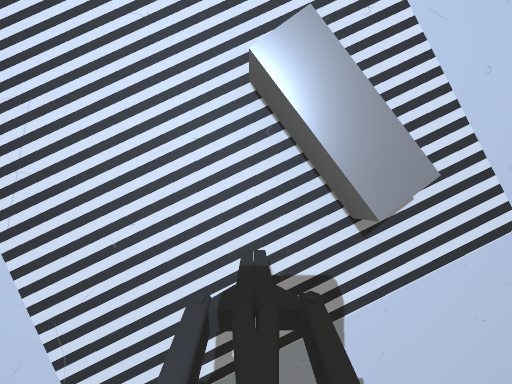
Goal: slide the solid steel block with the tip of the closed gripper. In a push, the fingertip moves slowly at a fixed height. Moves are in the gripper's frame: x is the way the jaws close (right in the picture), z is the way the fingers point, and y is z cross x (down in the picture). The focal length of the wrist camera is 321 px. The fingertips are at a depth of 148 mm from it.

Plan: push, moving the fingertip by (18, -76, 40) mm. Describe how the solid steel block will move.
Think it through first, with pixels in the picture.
The push goes from (253, 259) to (290, 74).
In the picture, it goes mostly up.
The center of mass is at (333, 122). Projected to the push's height, it's at (340, 115).
The push's line passes left of the center of mass.
Pushing up, left of the center of mass, turns it clockwise.
Answer: It slides, and turns clockwise by about 15° (seen from above).

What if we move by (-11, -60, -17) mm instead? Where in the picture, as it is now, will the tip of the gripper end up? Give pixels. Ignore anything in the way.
(220, 144)

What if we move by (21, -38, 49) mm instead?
(289, 147)

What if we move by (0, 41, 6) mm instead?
(253, 314)

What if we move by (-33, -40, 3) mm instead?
(174, 178)

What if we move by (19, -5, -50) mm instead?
(316, 342)
